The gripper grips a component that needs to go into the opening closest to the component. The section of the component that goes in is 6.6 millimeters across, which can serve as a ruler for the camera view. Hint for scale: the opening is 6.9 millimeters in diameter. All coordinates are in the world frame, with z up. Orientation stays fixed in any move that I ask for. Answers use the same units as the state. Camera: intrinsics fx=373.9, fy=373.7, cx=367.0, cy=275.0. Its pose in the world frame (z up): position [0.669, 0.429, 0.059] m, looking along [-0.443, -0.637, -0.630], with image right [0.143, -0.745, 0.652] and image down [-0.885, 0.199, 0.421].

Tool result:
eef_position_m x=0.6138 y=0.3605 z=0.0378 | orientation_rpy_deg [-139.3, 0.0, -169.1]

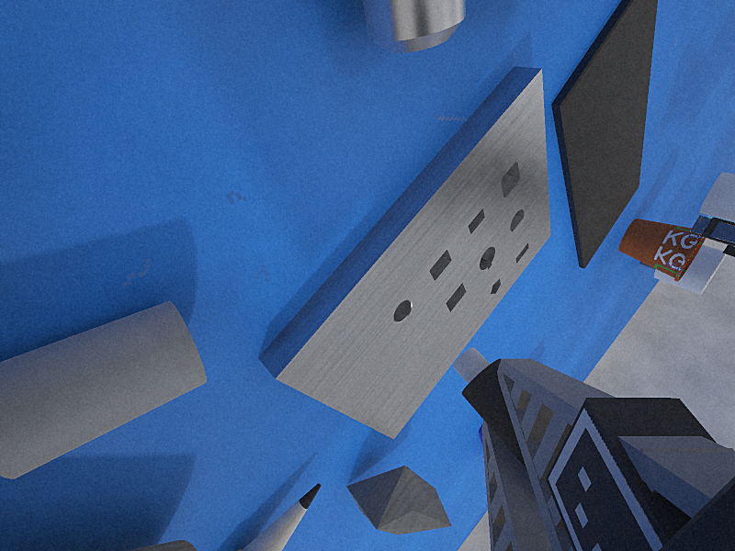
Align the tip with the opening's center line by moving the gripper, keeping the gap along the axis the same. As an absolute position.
x=0.6110 y=0.3553 z=0.0378
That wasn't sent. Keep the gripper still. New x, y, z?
x=0.6138 y=0.3605 z=0.0378
